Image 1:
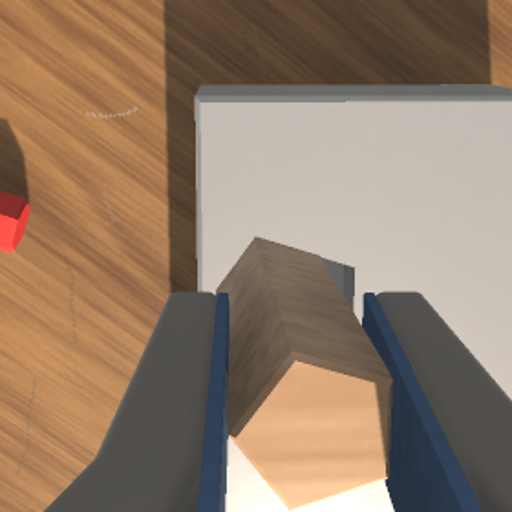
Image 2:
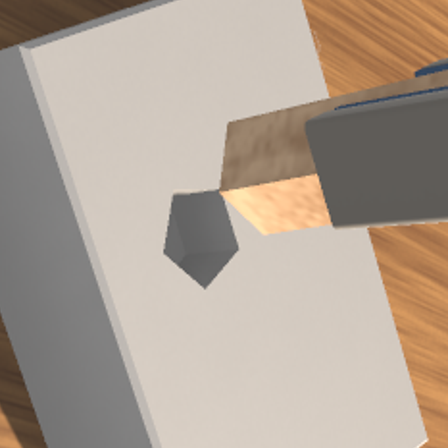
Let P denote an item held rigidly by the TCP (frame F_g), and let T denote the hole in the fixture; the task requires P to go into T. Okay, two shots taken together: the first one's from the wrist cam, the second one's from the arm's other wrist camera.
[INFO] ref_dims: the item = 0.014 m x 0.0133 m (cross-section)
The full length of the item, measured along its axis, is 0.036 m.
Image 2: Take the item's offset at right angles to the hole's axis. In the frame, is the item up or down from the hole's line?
It's up from the line in the frame.
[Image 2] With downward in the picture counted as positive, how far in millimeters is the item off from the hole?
-6.7 mm
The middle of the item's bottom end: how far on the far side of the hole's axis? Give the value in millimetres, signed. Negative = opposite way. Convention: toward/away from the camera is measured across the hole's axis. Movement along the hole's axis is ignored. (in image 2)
-10.0
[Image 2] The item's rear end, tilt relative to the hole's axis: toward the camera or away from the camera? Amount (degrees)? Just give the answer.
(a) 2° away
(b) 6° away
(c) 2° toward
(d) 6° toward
a
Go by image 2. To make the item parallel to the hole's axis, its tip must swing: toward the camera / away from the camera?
Away
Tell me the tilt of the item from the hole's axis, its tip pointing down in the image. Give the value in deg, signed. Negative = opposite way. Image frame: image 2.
2
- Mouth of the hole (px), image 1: [316, 294]
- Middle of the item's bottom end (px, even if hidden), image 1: [272, 287]
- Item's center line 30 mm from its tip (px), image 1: [308, 398]
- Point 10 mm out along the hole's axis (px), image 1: [324, 318]
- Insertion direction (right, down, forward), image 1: [-0.02, -0.20, 0.98]
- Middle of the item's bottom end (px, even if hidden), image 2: [254, 173]
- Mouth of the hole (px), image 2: [201, 234]
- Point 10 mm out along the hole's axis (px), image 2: [253, 227]
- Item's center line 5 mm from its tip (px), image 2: [285, 167]
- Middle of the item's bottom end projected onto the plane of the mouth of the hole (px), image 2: [139, 192]
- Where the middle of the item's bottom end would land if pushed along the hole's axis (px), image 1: [264, 241]
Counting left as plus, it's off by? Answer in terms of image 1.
5.7 mm
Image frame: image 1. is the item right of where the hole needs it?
no
